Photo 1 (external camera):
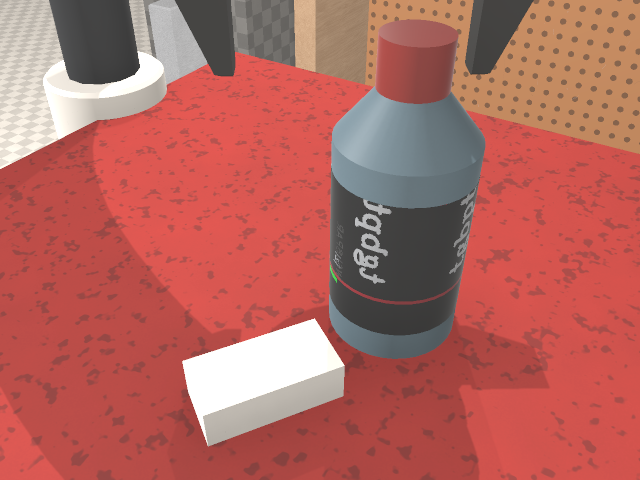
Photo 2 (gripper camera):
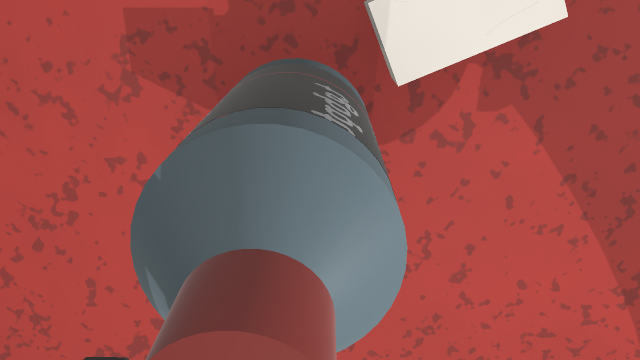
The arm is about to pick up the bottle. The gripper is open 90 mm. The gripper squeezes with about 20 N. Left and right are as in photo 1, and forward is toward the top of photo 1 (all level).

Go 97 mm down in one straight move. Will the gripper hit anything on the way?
Yes.
